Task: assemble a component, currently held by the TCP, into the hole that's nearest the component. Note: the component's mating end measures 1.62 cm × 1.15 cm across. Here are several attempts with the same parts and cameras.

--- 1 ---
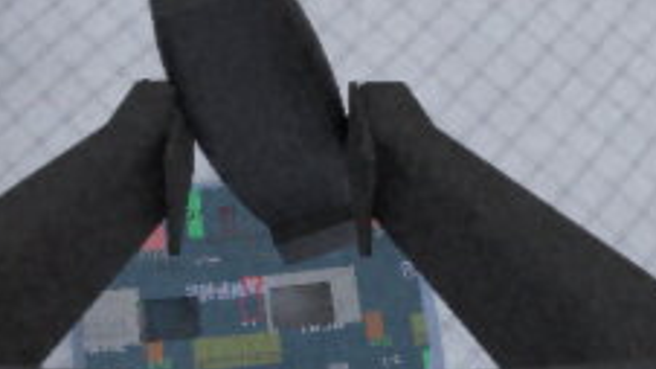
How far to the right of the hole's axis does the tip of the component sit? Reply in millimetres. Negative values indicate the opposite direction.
1.0

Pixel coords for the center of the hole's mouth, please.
(301, 306)

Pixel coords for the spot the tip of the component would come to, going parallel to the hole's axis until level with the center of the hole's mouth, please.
(305, 300)

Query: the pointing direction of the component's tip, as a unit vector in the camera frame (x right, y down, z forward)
[0.17, 0.51, 0.84]

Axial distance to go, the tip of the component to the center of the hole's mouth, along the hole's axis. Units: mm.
Hard to tell when looking along the axis: about 56 to 83 mm. A look from the side would settle it.

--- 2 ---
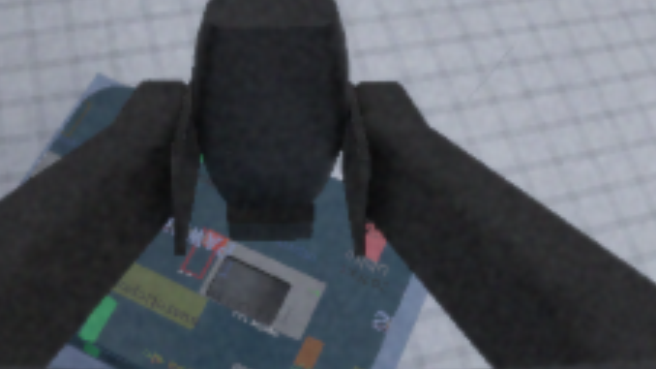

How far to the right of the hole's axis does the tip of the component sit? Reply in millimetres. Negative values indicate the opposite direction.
1.5

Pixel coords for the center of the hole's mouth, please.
(248, 289)

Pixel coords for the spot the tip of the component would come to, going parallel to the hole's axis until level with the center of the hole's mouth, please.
(258, 271)

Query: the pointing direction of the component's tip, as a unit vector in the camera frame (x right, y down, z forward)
[-0.03, 0.45, 0.89]

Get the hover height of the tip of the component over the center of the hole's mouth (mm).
29.1 mm
